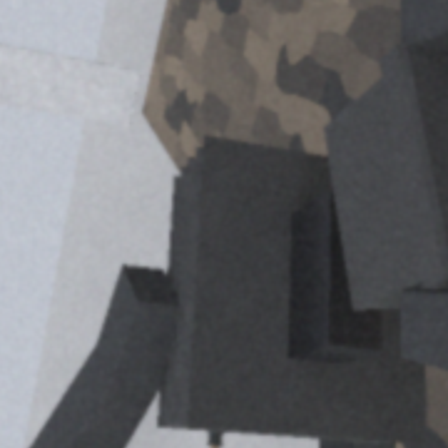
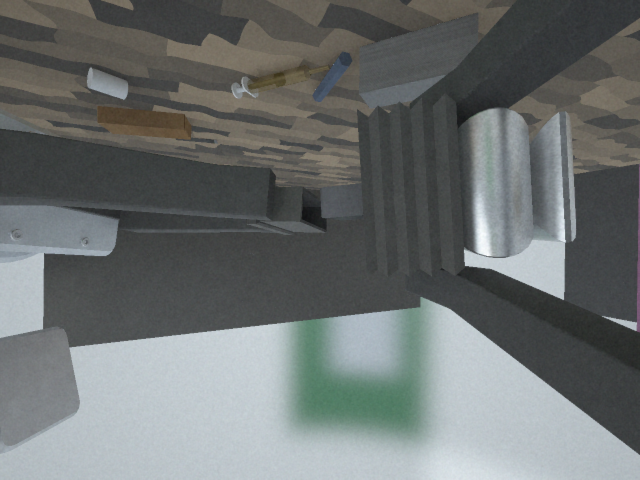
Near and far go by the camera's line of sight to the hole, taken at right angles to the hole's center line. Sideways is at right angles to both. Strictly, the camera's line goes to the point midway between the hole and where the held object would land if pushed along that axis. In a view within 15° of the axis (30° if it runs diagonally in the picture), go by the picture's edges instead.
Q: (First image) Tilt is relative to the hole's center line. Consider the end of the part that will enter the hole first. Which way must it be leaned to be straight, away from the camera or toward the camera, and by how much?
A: Away from the camera, 7°
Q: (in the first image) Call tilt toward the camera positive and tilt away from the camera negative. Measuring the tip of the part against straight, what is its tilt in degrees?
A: +7°
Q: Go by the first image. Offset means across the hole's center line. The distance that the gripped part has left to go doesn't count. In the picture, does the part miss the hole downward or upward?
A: It misses downward in the picture.
